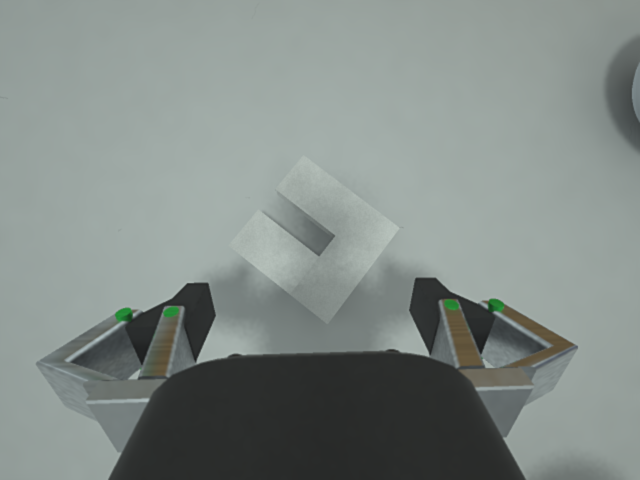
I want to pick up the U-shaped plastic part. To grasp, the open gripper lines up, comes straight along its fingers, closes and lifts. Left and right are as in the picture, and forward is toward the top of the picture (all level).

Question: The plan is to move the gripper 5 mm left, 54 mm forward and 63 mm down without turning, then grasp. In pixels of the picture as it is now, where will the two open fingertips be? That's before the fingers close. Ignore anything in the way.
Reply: [243, 205] and [367, 204]

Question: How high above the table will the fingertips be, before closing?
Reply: 10 mm

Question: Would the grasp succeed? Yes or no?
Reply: No
